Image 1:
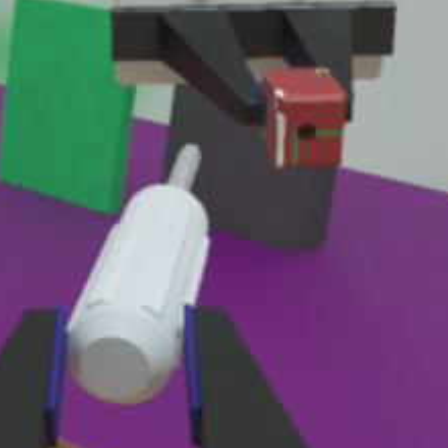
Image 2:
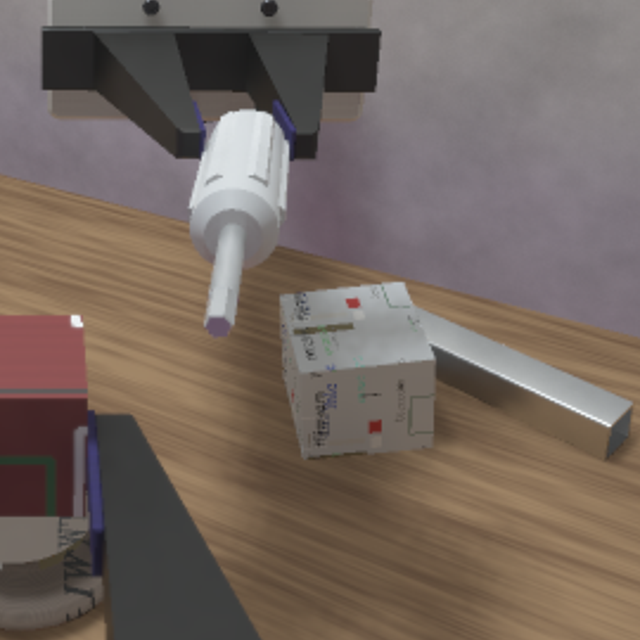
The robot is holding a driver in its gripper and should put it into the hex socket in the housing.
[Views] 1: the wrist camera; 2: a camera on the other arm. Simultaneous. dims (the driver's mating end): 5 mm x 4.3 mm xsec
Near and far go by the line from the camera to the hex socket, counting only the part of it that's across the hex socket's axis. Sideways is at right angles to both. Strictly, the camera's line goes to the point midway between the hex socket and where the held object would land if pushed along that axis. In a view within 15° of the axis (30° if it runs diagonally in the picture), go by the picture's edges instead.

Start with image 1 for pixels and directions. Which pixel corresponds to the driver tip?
(190, 153)

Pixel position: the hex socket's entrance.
(306, 133)

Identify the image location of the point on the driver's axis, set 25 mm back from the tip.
(176, 194)

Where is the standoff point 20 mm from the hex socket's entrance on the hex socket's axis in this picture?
(323, 162)

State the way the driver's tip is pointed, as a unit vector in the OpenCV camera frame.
[0.19, -0.34, 0.92]

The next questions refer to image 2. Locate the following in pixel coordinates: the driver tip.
(218, 326)

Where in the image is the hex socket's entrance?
(32, 367)

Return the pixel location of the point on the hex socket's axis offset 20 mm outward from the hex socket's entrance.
(33, 306)

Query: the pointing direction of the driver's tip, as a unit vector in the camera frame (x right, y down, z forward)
[-0.21, 0.38, -0.90]

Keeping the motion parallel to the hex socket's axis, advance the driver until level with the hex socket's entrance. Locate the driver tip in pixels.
(229, 365)

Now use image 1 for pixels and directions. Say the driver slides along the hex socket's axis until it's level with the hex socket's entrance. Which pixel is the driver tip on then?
(186, 135)

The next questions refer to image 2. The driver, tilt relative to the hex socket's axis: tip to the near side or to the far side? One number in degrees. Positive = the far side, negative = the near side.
-2

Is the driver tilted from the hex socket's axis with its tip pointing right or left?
left

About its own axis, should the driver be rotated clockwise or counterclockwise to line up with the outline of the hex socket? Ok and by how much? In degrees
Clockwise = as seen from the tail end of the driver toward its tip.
18° clockwise
